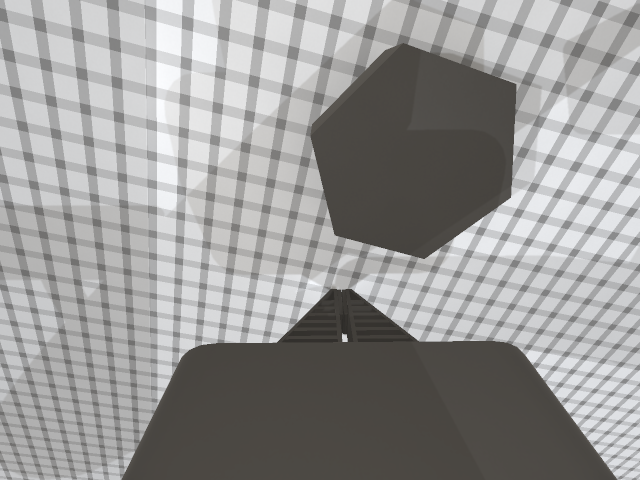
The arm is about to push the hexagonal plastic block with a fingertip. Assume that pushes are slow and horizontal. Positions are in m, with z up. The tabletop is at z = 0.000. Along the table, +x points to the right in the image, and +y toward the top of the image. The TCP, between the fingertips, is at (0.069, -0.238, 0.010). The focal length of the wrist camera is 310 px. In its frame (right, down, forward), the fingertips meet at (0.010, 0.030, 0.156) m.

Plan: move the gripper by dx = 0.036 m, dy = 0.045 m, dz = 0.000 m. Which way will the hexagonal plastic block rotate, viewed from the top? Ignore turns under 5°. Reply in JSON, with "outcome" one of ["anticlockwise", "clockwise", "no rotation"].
{"outcome": "anticlockwise"}

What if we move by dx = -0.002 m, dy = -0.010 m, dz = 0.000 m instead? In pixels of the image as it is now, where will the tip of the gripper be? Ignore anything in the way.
(336, 314)
